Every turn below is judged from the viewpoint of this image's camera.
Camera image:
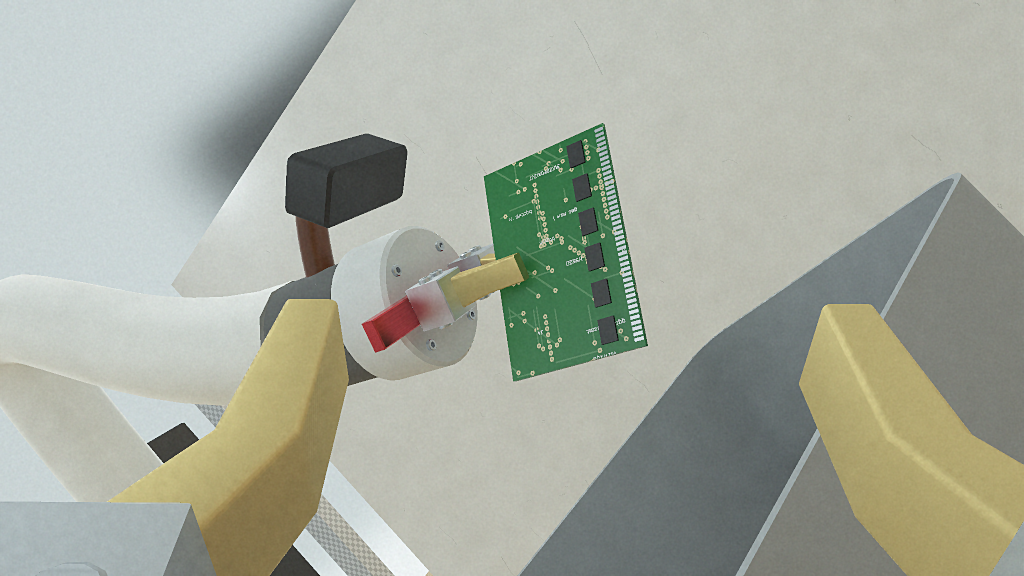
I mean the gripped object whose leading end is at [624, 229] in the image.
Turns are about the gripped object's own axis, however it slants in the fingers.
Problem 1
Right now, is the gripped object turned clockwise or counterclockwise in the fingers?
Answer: Clockwise

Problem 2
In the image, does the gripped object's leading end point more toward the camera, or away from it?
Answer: Toward
